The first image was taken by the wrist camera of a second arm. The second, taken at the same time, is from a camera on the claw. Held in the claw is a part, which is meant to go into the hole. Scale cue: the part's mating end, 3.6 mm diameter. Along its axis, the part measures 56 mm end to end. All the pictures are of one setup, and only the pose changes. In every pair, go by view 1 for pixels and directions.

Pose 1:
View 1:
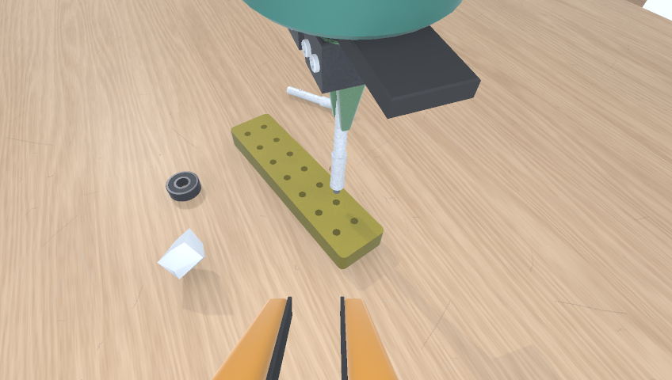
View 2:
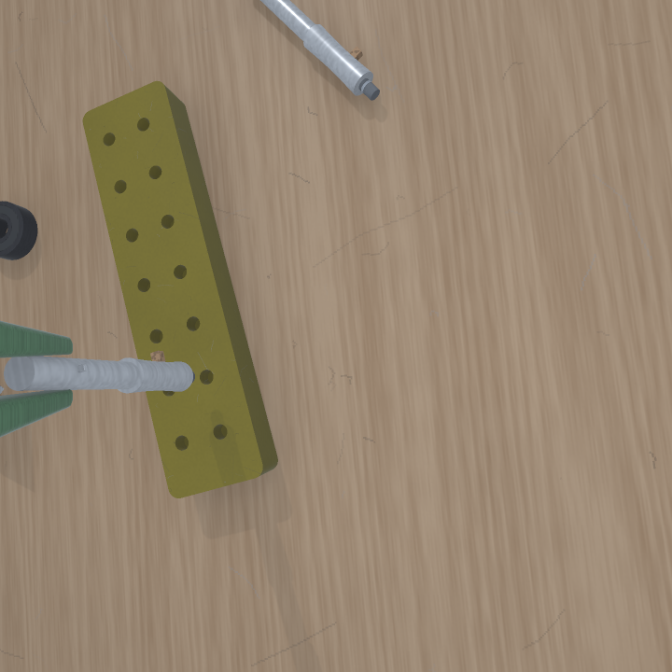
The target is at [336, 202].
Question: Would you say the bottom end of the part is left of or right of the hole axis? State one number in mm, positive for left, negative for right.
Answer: 0.2
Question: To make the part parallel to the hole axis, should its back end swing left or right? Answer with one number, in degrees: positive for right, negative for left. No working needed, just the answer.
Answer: -0.4
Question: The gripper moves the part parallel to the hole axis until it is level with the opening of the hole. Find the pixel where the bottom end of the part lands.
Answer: [335, 202]
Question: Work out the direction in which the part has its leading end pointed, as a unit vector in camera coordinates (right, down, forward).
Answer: [-0.05, 0.65, 0.76]

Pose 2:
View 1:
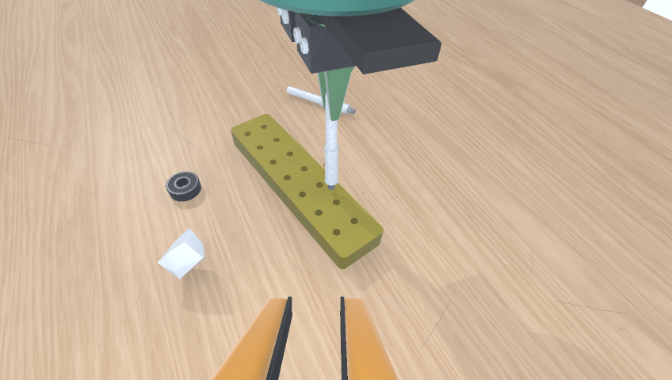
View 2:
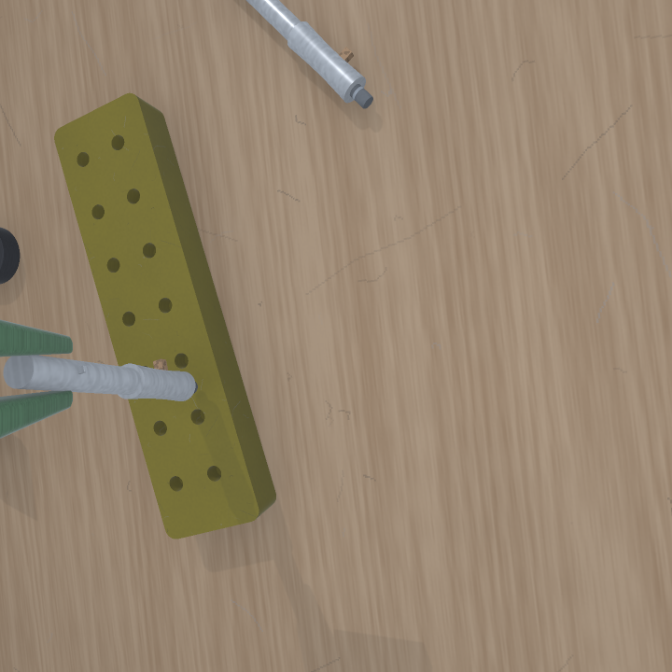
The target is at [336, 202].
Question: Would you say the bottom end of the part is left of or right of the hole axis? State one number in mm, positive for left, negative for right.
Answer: 3.1
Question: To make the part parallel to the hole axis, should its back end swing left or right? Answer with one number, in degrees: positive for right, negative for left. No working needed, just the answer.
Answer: 2.0
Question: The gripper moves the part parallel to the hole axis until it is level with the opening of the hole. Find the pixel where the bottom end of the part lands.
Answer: [331, 191]
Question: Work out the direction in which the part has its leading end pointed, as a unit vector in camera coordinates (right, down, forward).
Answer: [-0.01, 0.76, 0.65]

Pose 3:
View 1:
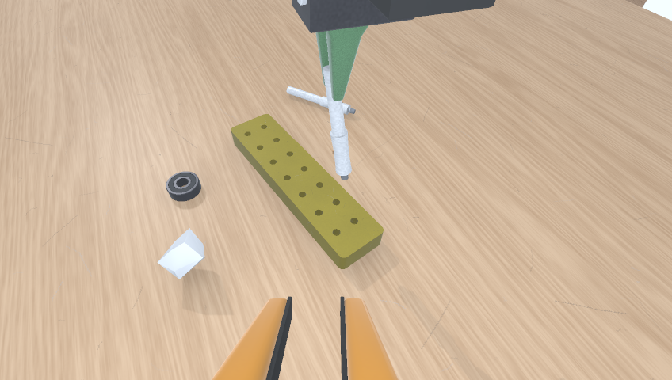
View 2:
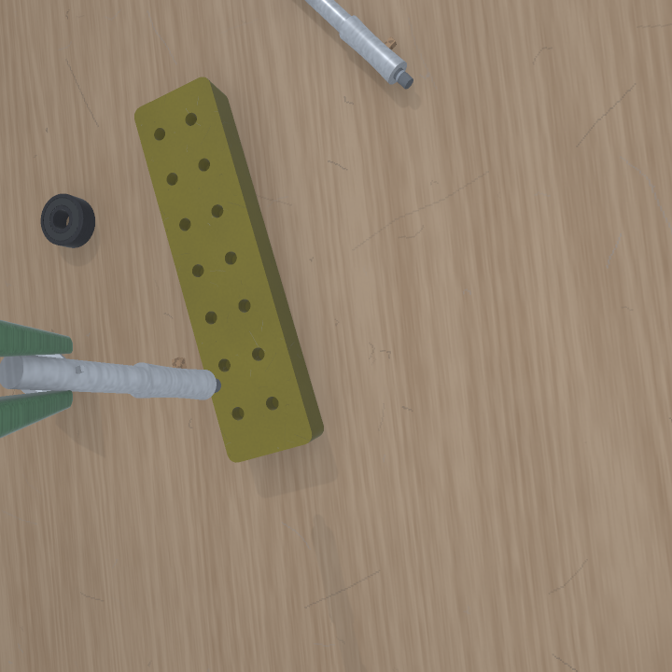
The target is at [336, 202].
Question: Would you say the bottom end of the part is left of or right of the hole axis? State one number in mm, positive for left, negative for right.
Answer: -3.4
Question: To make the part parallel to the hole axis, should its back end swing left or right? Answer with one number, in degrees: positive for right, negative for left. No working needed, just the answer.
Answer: 8.8
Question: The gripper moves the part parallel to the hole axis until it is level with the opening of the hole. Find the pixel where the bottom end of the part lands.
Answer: [341, 211]
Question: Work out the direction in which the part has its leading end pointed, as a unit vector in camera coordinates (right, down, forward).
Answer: [0.11, 0.69, 0.71]
